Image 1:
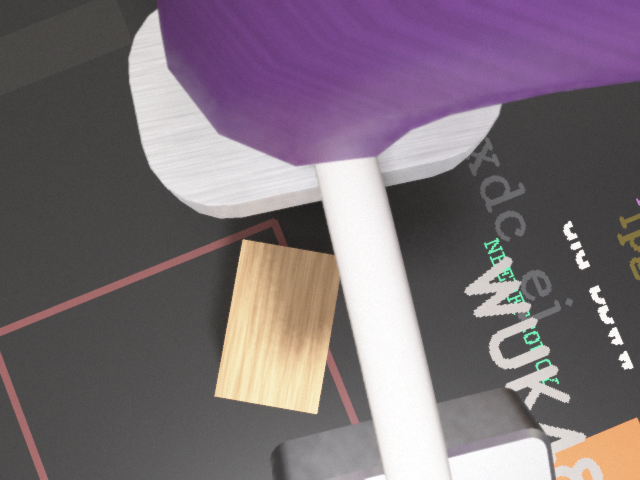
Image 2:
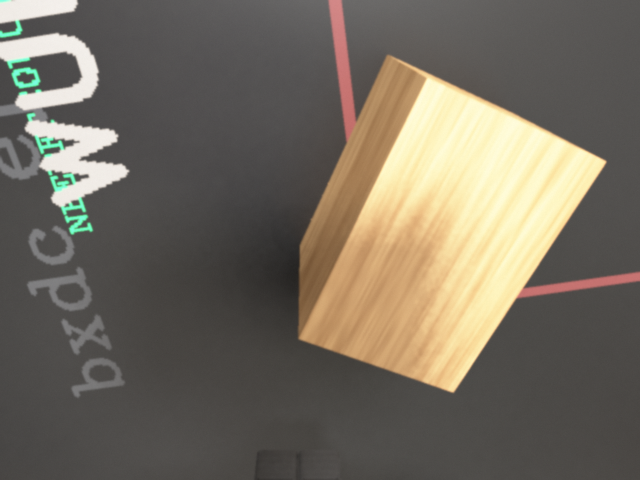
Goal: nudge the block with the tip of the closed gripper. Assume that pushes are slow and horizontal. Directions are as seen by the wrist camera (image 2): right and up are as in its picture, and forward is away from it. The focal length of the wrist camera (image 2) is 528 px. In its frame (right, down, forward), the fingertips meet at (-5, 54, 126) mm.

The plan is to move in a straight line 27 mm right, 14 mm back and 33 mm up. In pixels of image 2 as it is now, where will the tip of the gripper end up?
(421, 338)

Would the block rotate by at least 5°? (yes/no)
yes
